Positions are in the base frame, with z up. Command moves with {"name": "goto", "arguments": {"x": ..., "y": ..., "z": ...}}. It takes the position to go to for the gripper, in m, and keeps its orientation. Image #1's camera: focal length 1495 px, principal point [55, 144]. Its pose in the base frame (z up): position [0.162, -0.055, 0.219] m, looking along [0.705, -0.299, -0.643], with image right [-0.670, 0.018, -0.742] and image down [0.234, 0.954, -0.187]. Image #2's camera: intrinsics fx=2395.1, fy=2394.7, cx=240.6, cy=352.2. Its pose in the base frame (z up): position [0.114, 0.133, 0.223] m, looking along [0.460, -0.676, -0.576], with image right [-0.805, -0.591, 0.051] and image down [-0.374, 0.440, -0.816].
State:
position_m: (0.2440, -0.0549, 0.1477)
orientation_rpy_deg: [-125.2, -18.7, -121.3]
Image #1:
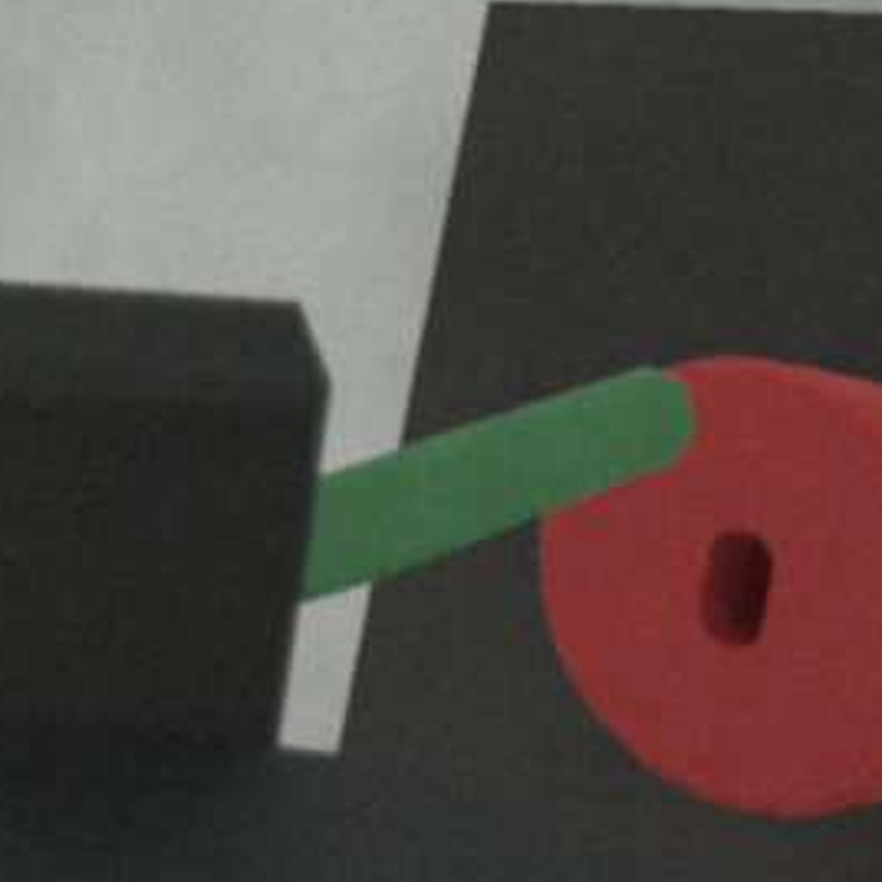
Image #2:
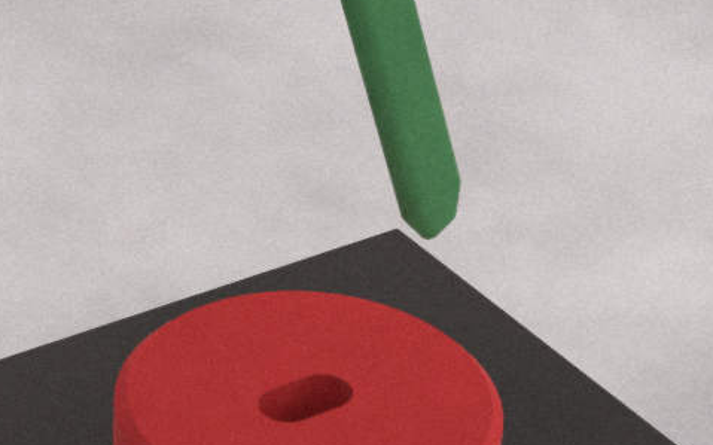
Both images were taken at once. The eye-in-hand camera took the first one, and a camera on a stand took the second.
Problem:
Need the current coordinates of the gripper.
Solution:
(0.2440, -0.0549, 0.1477)
